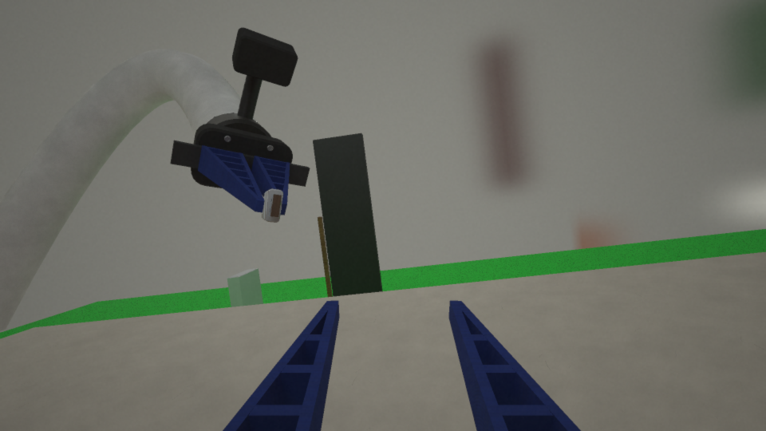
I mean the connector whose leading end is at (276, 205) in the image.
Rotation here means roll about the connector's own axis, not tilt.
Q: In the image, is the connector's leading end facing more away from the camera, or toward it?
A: toward
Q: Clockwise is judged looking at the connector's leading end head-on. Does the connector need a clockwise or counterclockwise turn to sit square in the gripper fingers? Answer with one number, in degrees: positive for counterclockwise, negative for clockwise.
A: 0
